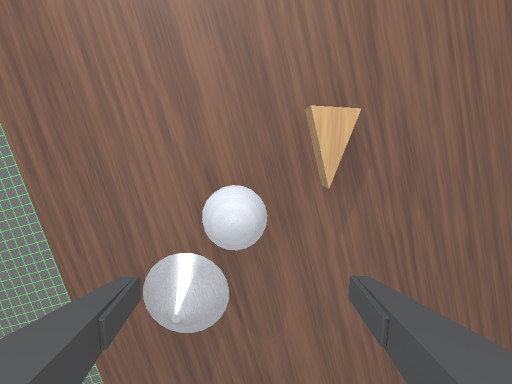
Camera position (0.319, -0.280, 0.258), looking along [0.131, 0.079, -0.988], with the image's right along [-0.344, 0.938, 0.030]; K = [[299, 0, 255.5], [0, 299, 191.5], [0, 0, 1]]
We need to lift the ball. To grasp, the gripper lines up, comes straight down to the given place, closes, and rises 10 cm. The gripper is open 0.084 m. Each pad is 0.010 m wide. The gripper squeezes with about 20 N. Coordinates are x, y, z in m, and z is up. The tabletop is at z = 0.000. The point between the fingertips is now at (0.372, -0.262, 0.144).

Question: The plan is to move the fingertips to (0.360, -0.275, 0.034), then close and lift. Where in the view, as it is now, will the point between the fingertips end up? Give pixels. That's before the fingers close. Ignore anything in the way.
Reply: (234, 200)

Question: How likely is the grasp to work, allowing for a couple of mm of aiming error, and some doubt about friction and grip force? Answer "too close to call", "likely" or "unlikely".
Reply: too close to call

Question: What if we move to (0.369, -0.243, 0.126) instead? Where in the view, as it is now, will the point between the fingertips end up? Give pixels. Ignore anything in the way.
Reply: (286, 276)

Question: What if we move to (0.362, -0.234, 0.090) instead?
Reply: (296, 244)

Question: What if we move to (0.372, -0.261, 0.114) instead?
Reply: (248, 260)

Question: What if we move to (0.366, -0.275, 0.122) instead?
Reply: (224, 244)
